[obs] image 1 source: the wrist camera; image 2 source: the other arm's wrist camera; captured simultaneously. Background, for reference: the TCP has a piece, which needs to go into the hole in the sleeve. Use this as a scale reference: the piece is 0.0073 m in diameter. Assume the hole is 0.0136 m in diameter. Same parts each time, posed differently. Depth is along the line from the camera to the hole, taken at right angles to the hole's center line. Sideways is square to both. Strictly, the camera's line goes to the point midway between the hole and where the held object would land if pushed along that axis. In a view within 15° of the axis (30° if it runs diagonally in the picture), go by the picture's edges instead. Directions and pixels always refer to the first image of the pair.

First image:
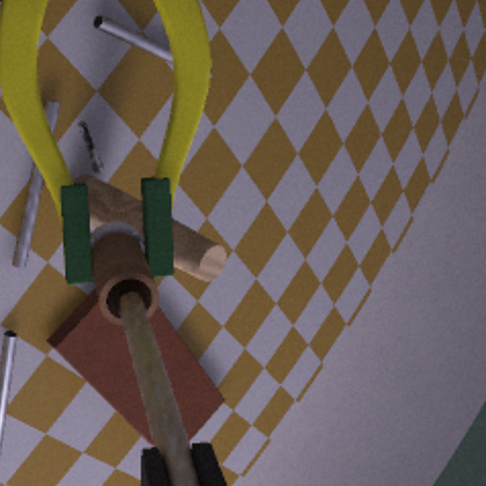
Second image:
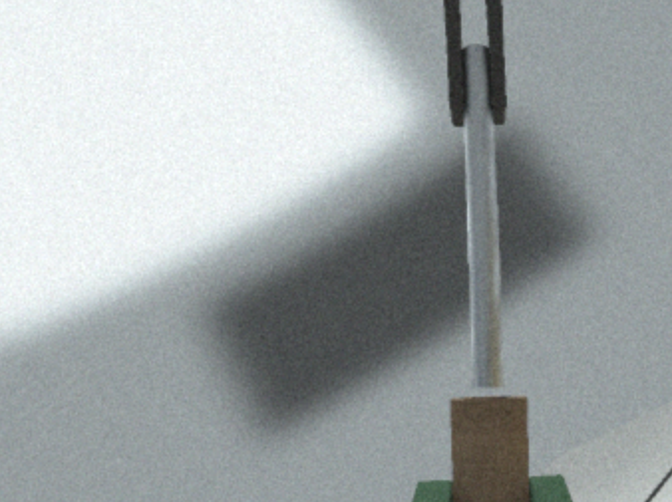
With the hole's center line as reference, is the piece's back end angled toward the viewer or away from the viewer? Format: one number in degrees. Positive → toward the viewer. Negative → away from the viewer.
0
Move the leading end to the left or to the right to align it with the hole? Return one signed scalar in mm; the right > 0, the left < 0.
0.0
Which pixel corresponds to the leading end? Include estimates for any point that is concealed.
(130, 303)

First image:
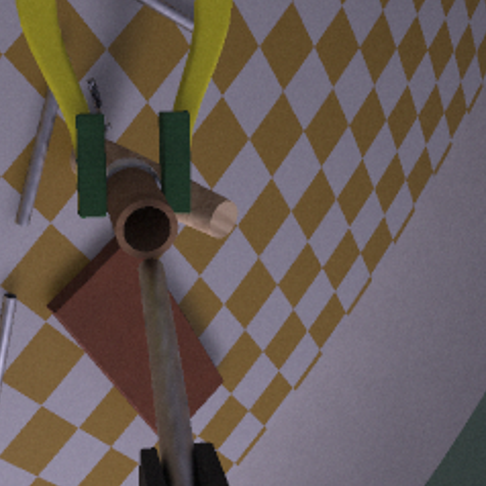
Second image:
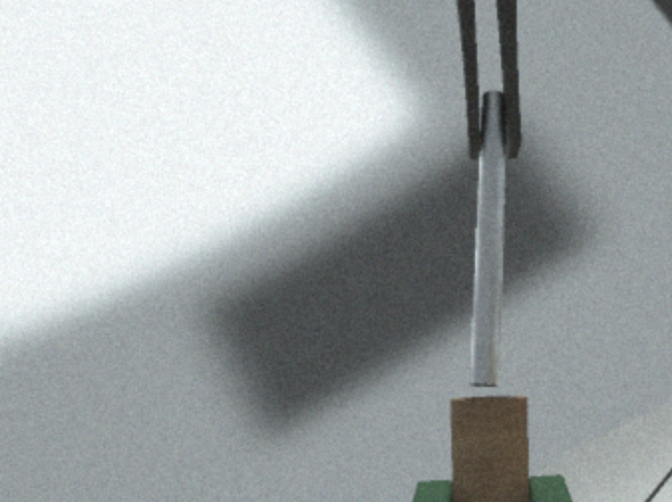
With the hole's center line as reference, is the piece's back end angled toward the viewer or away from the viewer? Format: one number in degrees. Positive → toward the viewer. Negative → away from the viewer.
-8
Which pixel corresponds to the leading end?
(151, 268)

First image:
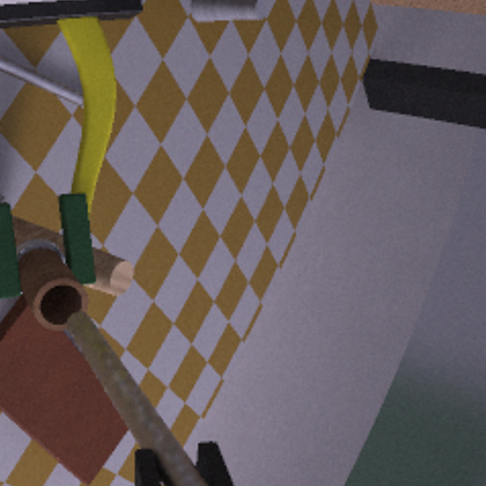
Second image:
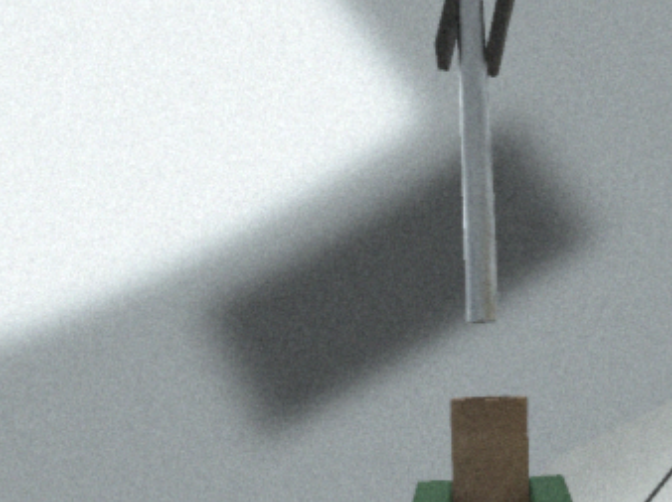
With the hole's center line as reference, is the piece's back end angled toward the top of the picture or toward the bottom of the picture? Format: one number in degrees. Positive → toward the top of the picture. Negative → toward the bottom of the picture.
0
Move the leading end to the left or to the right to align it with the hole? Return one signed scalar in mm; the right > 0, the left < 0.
-0.7
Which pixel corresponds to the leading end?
(78, 323)

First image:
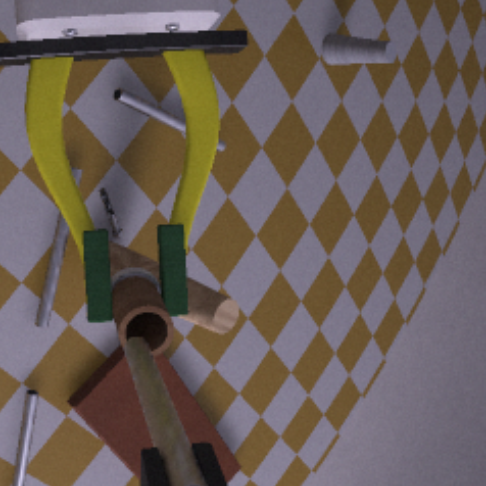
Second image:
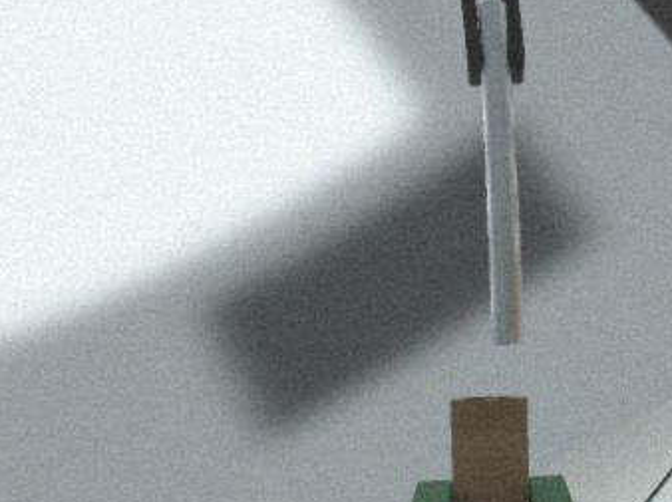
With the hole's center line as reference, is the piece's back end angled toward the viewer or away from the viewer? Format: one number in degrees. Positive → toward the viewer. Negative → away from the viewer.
+4
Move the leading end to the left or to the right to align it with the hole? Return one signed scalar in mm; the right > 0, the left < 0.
+4.6
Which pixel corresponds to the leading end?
(136, 348)

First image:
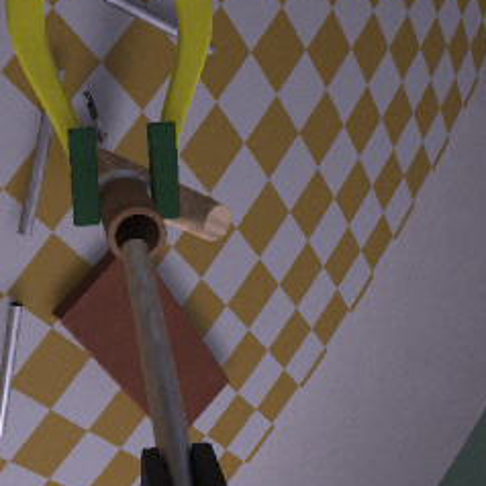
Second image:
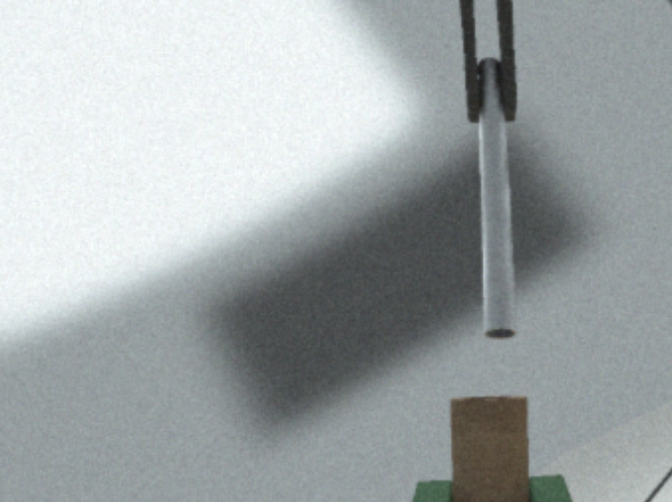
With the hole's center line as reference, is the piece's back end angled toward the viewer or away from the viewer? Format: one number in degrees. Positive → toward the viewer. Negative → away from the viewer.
-16
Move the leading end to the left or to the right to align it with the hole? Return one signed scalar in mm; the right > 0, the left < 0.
+2.3
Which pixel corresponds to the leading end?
(134, 249)

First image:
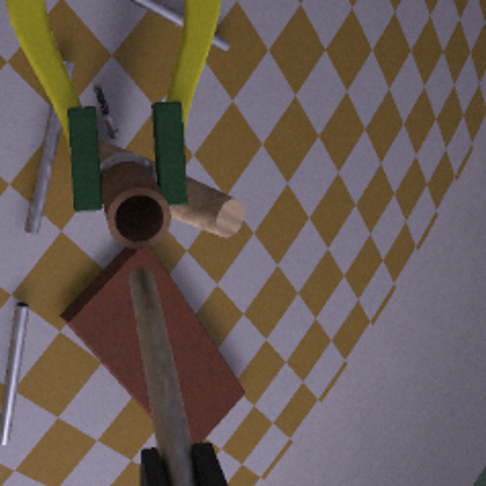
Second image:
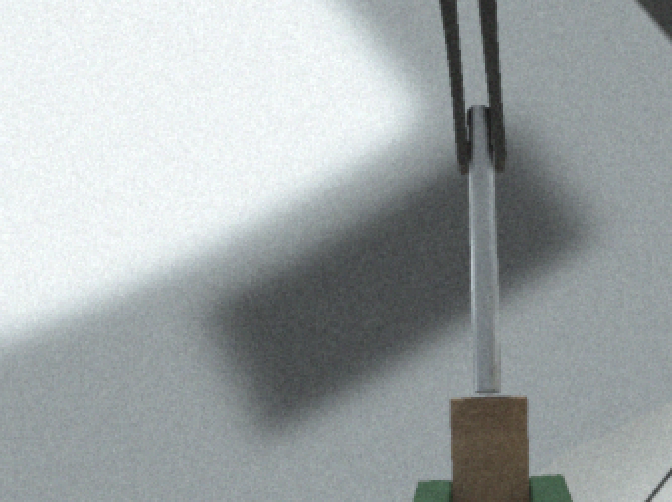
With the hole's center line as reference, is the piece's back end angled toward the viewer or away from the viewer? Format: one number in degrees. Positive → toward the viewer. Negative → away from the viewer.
-9
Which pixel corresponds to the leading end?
(141, 277)
